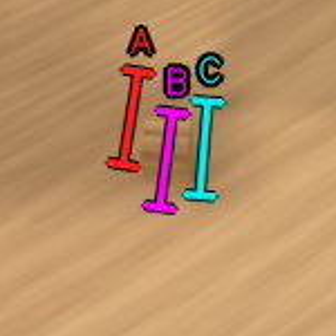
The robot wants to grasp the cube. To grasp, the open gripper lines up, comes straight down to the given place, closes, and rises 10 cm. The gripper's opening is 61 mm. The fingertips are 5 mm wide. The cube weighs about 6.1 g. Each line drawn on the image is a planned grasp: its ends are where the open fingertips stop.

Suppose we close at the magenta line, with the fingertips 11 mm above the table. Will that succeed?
Yes.
